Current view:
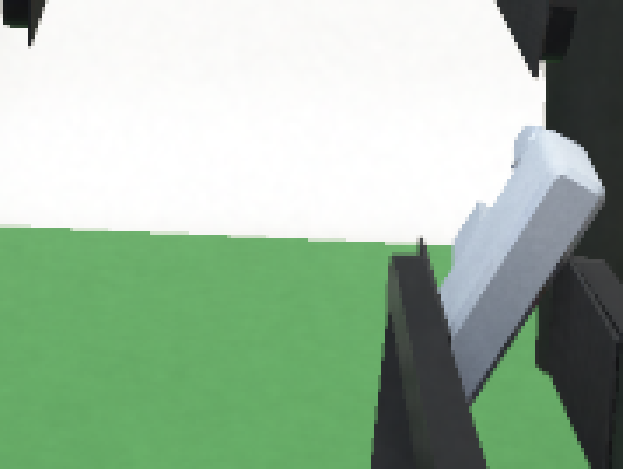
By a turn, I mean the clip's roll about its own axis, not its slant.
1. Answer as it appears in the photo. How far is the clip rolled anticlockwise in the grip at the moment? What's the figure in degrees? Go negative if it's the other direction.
-28
